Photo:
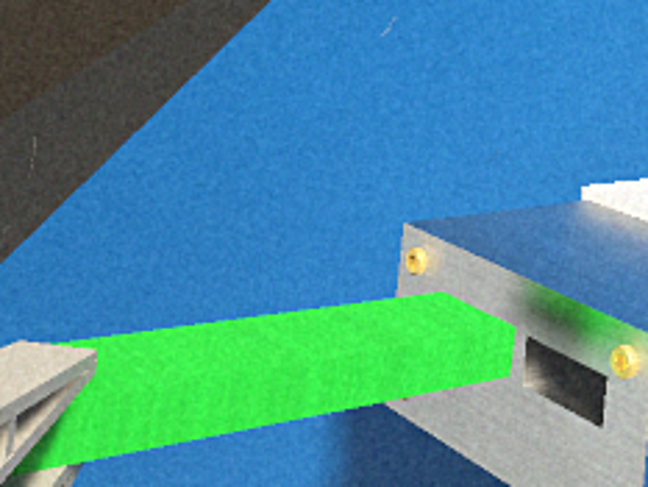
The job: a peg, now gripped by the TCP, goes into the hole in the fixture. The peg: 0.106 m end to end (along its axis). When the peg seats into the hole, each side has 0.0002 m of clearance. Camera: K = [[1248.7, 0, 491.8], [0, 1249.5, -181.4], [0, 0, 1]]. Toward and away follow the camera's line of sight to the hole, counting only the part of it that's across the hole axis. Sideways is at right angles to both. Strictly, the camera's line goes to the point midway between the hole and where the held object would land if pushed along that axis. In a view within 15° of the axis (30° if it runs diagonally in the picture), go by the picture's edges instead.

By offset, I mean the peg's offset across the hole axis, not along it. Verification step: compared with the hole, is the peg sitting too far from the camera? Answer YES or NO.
YES

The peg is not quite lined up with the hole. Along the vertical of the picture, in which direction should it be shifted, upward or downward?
Downward

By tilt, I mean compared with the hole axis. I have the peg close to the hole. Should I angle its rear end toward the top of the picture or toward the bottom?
Bottom

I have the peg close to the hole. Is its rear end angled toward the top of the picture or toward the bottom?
Top

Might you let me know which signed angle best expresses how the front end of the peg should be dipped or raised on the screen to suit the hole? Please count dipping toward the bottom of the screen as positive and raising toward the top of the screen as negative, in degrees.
-1.5°
